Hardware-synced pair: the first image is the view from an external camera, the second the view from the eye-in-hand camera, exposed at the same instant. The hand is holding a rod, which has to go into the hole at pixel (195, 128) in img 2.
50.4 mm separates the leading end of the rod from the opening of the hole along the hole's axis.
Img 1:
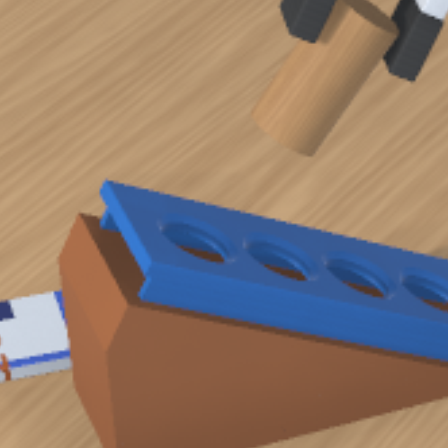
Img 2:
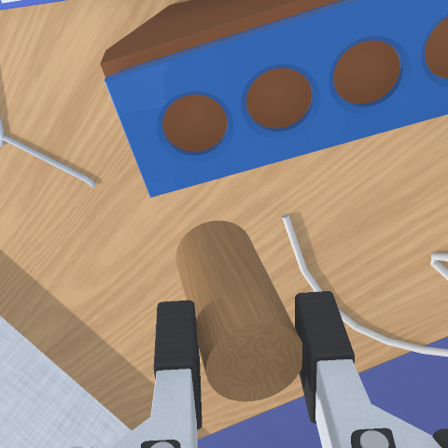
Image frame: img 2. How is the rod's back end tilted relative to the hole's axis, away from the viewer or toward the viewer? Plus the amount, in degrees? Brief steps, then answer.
If it were straight, the rod would be seen about 35° from end-on
It's seen about 35° from end-on
Its back end leans 35 - 35 = 0°
=> 0°

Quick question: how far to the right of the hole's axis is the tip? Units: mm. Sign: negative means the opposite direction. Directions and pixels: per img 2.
3.3

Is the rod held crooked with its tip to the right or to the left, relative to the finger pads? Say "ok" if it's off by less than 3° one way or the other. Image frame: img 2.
Left

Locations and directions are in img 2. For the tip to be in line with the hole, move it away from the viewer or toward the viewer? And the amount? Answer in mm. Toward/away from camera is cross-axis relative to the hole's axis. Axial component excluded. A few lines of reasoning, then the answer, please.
Img 2: tip at (214, 254), hole at (195, 128)
Img 1: tip at (282, 132), hole at (198, 238)
Let g be the gap along the axis, d the offset away from img 2's camera, and s the offset to the right in img 2
s ≈ 3.3 mm
In img 2 it looks 36.8 mm out along the axis: 0.39 g + 0.92 d - 0.02 s = 36.8
In img 1 it looks 39.3 mm out along the axis: 0.92 g - 0.38 d + 0.12 s = 39.3
Solving: g = 50.1 mm, d = 18.8 mm
=> 18.8 mm toward
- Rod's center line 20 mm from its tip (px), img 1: (320, 78)
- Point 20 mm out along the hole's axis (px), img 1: (224, 184)
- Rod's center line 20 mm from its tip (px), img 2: (230, 296)
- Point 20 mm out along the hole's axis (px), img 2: (196, 152)
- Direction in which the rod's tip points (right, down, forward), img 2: [-0.15, -0.43, 0.89]
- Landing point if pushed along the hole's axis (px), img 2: (207, 175)
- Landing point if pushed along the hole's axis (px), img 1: (215, 271)

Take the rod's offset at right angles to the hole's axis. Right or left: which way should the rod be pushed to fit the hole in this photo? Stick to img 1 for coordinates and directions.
It should be pushed to the left.

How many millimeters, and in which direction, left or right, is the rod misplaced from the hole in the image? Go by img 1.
9.0 mm, right
